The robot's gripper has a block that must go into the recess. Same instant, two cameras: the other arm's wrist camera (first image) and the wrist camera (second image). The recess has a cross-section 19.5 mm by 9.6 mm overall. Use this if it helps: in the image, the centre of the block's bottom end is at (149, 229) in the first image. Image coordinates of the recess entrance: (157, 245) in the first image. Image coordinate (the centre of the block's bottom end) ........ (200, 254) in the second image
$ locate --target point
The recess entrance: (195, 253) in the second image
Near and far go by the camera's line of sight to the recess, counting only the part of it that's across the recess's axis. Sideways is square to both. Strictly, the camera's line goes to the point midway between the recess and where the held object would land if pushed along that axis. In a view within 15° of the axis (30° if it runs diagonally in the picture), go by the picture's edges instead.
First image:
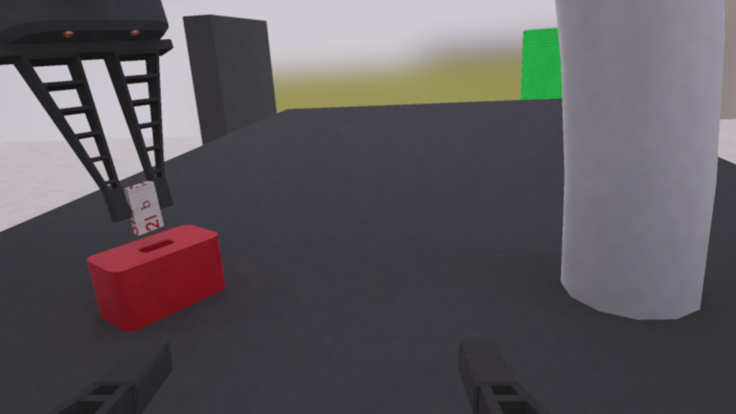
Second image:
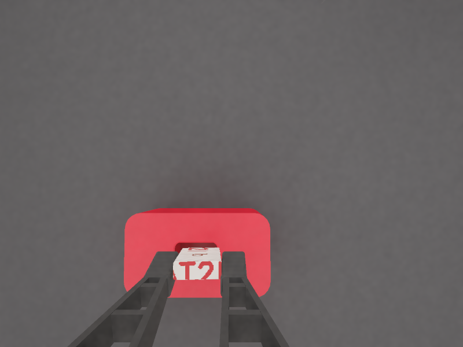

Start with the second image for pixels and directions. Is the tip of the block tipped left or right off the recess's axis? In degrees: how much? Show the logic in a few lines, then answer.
Tip at (200, 254)
20 mm back along its center line: (198, 265)
If it were straight, that would be at (194, 267)
The difference has a component of 3.5 px right
At about 2.85 px/mm, that's 3.5 / 2.85 = 1.2 mm
Its rear end leans asin(1.2 / 20) = 3° that way, so its tip points left
Answer: left, 3 degrees

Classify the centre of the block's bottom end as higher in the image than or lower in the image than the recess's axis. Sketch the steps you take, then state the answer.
Tip at (200, 254), recess at (195, 253)
Gap along the axis ≈ 11.7 mm
Pushed straight in, it lands at (203, 249)
Its miss has a component of 4.0 px up in the image
Scale that way ≈ 2.21 px/mm
Offset = 4.0 / 2.21 = 1.8 mm
Answer: higher

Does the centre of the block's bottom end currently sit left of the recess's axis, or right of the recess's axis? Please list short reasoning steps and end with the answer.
Tip at (200, 254), recess at (195, 253)
Gap along the axis ≈ 11.7 mm
Pushed straight in, it lands at (203, 249)
Its miss has a component of 7.6 px right
Scale that way ≈ 2.18 px/mm
Offset = 7.6 / 2.18 = 3.5 mm
Answer: right

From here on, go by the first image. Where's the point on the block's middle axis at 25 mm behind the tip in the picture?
(139, 188)

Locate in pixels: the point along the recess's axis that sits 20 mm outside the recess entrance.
(150, 213)

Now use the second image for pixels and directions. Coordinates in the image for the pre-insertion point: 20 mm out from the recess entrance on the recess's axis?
(189, 264)

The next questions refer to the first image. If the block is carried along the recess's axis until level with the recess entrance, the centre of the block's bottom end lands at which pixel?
(153, 248)
